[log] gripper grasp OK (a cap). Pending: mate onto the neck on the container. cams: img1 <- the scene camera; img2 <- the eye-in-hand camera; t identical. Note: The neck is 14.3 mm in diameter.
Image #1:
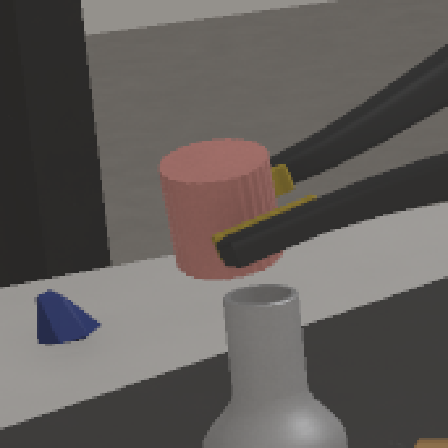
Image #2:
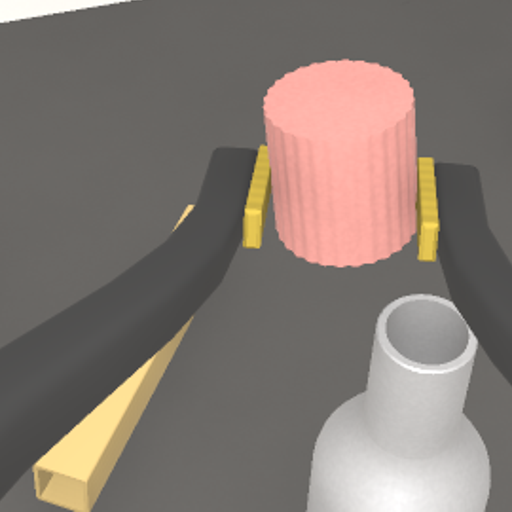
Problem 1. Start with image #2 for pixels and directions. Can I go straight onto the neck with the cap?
Not yet. Tilt the cap's top 9 degrees right and 5 degrees toward the camera, pivoting on its lower end. Shift the cap 13.3 mm right and 6.3 mm toward the camera. Then slide it straight on.
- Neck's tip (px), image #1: (260, 294)
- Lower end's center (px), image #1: (230, 256)
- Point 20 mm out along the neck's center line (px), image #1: (251, 196)
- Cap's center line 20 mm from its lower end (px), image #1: (213, 160)
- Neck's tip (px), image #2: (427, 331)
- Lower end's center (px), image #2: (347, 220)
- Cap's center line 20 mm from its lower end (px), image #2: (338, 98)
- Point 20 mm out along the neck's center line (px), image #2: (446, 228)
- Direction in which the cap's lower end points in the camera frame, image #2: [0.06, 0.86, 0.51]
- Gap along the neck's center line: 12.4 mm
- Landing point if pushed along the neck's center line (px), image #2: (339, 282)
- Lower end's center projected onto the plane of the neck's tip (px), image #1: (236, 318)
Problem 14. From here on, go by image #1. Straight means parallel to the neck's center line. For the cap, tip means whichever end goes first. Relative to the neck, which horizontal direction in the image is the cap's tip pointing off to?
Right
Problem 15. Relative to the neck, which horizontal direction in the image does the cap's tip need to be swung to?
Left
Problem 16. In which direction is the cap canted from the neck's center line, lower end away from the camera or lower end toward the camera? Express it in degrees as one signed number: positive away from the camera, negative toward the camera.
9
